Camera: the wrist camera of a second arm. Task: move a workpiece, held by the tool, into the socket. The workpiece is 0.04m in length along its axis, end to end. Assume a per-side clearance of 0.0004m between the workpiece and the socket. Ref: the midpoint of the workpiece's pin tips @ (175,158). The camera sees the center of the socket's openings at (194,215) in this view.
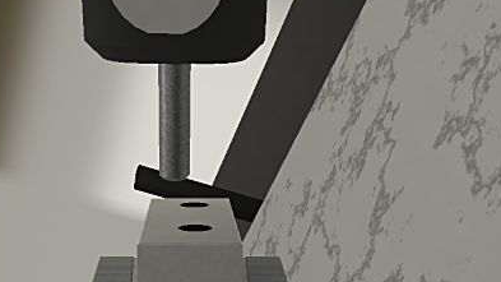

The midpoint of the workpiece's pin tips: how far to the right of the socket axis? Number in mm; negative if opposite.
-3.0

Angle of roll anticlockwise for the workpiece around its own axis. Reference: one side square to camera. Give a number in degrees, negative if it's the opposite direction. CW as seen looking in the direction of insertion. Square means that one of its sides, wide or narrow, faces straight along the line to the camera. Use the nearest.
-1

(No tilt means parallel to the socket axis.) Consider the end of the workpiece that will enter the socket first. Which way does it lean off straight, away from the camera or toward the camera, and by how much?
Away from the camera, 10°

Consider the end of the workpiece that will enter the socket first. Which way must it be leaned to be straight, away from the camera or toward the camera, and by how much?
Toward the camera, 10°

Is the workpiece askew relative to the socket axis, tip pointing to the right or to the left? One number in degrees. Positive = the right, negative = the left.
0

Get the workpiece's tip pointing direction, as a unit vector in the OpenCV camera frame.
[-0.01, 0.89, 0.46]

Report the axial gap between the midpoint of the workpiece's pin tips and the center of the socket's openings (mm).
9.1

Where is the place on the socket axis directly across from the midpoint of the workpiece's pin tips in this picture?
(194,158)

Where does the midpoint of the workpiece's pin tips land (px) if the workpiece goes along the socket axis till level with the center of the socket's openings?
(176,216)
